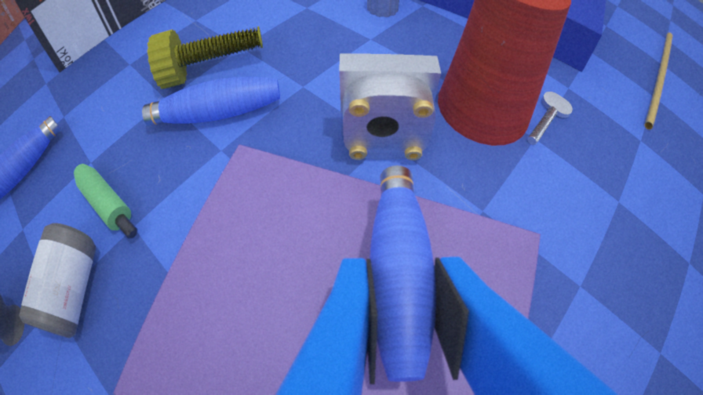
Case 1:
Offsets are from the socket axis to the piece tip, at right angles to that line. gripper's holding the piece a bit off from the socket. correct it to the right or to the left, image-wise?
to the left
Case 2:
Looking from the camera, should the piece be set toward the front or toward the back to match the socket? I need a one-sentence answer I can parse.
It should be set toward the back.
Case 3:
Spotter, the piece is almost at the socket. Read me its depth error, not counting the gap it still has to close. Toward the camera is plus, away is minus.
+2.0 mm
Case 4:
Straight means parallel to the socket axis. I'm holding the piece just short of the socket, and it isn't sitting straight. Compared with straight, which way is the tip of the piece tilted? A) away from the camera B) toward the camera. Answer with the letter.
A
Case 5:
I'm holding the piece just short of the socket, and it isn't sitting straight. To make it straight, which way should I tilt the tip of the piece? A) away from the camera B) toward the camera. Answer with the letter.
B
